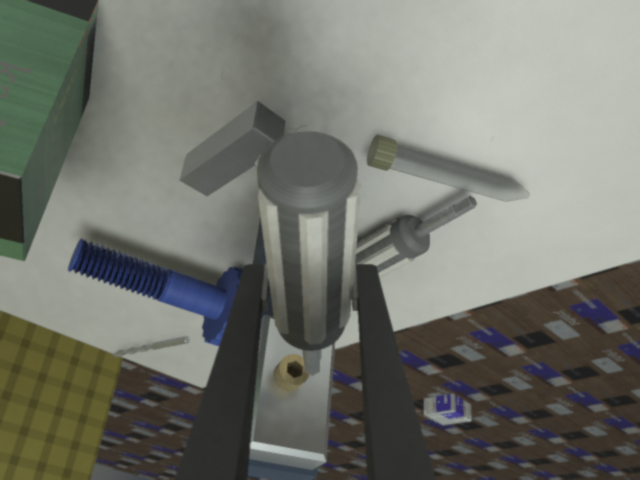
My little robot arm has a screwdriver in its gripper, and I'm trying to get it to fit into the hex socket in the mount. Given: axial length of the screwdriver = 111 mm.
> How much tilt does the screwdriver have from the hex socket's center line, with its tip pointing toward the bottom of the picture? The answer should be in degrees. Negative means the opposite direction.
3

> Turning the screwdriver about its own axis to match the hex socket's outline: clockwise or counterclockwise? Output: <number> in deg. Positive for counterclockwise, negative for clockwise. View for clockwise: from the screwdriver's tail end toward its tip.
-5

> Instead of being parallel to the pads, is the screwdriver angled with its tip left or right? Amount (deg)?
0 degrees

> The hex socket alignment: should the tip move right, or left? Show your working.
Tip at (312, 368), hex socket at (294, 369)
Gap along the axis ≈ 4.1 mm
Pushed straight in, it lands at (308, 371)
Its miss has a component of 13.8 px right
Scale that way ≈ 2.67 px/mm
Offset = 13.8 / 2.67 = 5.2 mm
Answer: Left

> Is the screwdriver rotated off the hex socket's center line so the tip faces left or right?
Right

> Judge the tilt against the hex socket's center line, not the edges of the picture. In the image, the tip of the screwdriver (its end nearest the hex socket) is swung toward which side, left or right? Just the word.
right

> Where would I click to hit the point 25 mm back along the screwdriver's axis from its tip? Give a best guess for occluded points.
(311, 337)

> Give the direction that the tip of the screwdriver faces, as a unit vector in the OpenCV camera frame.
[0.00, 0.56, 0.83]

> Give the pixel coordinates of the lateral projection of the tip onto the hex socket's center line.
(298, 365)

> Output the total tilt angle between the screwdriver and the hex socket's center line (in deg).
20
